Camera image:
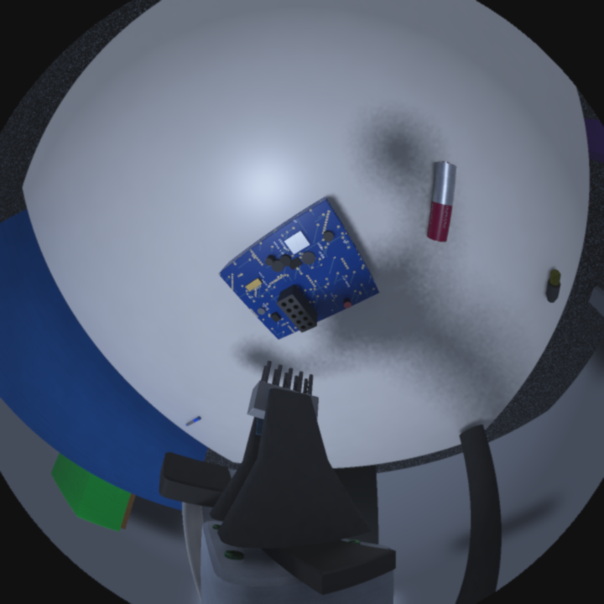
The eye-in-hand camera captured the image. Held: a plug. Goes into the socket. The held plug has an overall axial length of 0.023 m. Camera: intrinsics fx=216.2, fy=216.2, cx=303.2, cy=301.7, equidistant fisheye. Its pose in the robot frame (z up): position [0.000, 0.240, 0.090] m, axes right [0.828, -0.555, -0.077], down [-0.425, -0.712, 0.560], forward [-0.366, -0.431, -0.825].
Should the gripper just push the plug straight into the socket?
No. Swing the plug's tail end 8° toward the camera, pivoting on its leading end. Twist it 30° clockwise, as seen from its tail end. Then slide it straight in.
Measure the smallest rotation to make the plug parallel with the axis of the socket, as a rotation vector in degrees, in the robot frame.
[-7, 5, 0]
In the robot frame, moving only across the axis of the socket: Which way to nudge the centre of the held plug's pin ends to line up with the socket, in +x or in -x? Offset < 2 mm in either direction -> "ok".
ok
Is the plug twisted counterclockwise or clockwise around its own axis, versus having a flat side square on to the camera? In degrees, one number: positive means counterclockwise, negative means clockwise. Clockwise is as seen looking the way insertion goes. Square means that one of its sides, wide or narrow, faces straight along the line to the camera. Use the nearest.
-19
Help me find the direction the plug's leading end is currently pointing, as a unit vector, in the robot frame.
[0.09, 0.11, -0.99]
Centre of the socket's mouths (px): (297, 314)
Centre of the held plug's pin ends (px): (288, 371)
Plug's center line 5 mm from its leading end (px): (287, 380)
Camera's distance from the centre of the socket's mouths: 13.0 cm
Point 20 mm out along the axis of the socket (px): (293, 337)
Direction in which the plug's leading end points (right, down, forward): [0.09, -0.67, 0.73]
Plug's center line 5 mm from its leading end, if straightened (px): (287, 380)
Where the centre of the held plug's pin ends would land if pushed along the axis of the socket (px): (297, 314)
